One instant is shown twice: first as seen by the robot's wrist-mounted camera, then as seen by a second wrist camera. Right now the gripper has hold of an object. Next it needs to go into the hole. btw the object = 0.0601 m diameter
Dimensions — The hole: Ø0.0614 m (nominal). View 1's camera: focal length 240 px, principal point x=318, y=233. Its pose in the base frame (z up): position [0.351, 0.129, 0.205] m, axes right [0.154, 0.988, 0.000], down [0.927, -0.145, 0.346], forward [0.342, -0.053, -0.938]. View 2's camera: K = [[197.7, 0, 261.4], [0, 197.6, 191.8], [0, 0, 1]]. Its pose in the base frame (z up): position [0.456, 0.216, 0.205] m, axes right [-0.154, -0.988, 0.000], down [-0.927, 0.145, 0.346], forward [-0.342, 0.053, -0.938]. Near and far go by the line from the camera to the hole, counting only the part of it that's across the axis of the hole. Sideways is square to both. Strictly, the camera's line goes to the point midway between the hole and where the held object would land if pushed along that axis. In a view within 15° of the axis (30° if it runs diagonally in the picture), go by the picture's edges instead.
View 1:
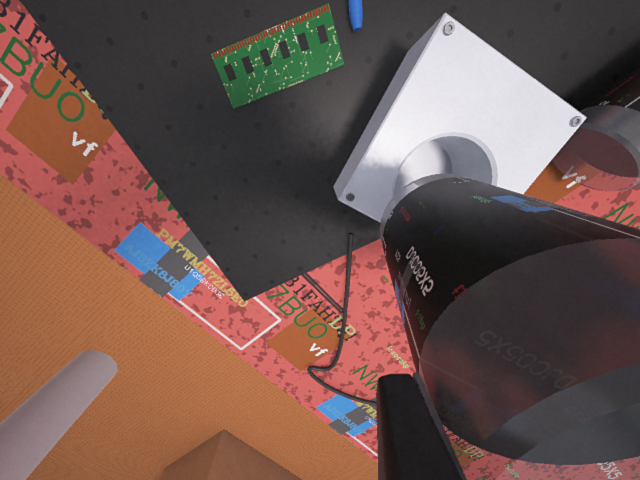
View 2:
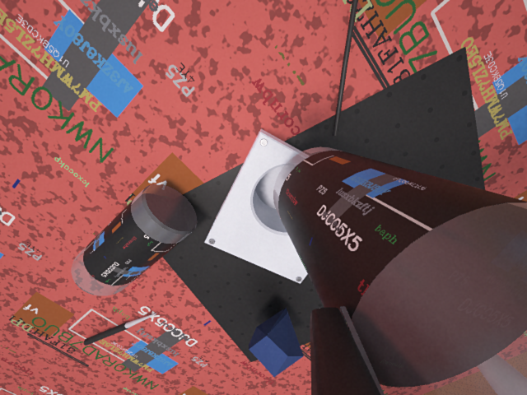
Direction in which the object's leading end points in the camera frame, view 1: [0.14, -0.35, 0.93]
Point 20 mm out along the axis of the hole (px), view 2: x=293, y=212
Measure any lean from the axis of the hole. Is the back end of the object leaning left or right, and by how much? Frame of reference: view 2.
Right, 7°
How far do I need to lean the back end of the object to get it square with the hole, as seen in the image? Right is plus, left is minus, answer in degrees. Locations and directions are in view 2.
-7°
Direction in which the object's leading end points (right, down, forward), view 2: [-0.14, -0.34, 0.93]
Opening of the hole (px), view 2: x=289, y=201
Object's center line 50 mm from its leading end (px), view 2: x=359, y=227
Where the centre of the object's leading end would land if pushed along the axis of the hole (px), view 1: x=417, y=216
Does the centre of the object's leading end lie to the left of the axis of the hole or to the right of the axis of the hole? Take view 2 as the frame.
Right
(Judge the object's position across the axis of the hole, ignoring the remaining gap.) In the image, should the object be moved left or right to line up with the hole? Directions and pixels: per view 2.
Left
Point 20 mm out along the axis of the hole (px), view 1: x=462, y=194
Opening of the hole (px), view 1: x=444, y=188
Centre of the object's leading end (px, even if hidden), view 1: x=434, y=227
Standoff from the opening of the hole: 24 mm
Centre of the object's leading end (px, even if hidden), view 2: x=315, y=191
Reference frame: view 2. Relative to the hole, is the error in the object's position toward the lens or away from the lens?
Toward the lens
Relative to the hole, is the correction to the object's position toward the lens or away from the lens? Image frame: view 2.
Away from the lens
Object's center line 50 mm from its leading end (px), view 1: x=476, y=272
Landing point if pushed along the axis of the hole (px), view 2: x=308, y=181
